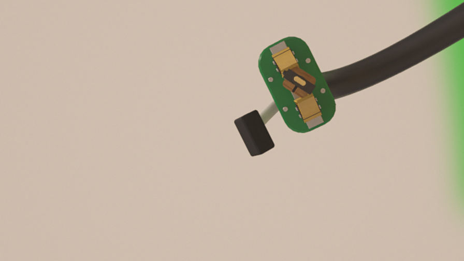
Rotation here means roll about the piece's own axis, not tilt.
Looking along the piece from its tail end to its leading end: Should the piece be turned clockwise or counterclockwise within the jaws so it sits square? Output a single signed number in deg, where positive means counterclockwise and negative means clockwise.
+30

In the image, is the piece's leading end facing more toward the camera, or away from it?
toward
